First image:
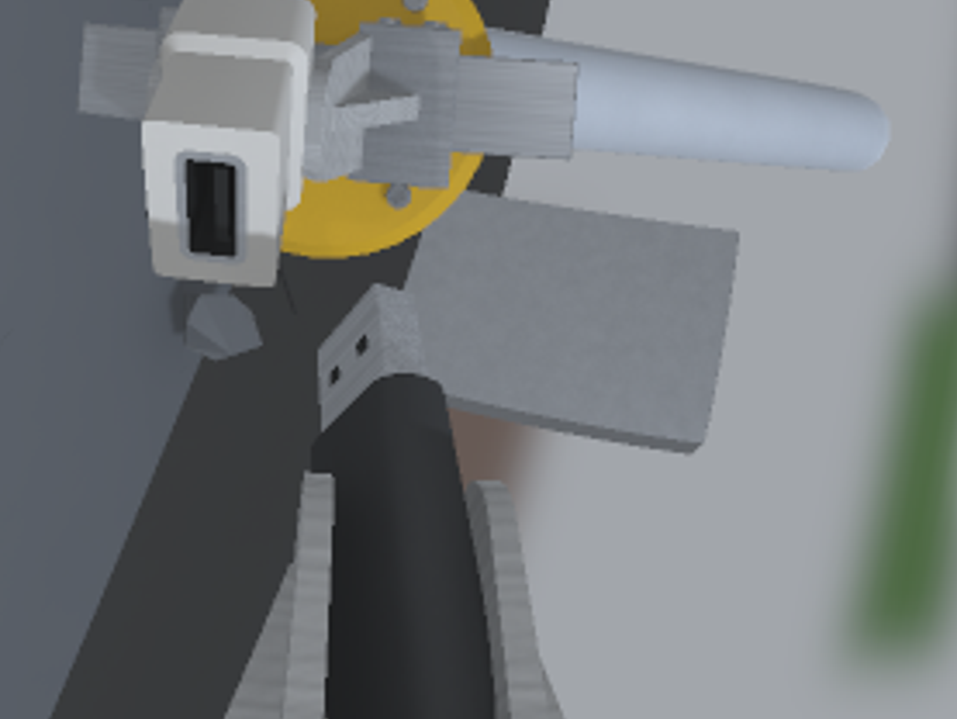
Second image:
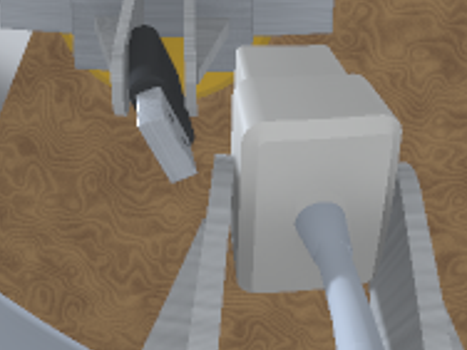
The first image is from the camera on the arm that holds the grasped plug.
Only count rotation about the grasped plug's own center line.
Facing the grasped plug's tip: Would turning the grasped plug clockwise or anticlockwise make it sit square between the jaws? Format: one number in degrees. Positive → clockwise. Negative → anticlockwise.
+24
